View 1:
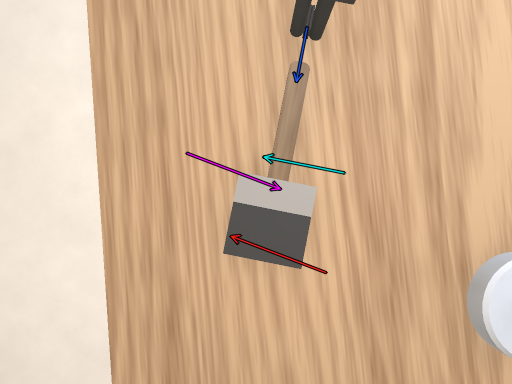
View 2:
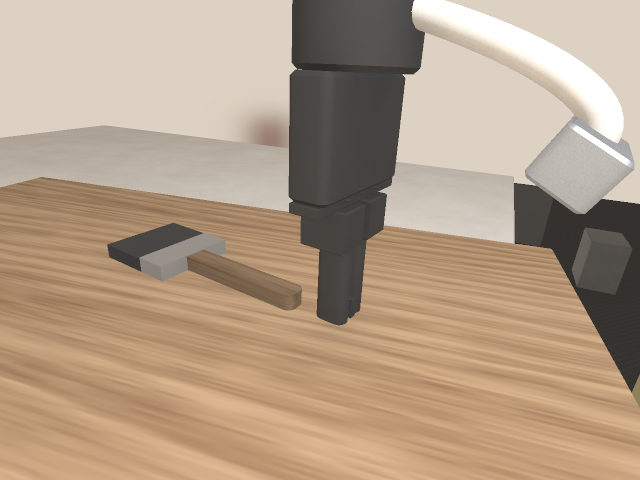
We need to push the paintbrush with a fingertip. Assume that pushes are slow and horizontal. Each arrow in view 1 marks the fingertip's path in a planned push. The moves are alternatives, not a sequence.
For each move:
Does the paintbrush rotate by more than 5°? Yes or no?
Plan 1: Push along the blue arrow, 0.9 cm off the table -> No
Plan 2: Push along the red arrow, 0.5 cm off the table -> Yes
